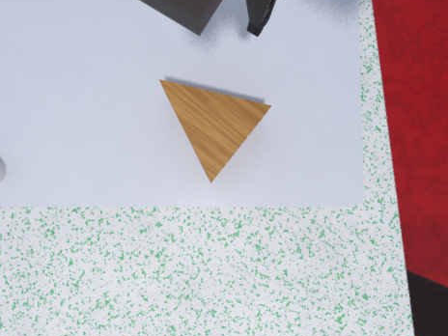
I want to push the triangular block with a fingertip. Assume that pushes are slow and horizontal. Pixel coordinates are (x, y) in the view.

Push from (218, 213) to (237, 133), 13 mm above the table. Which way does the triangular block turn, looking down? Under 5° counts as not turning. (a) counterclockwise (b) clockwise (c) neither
a
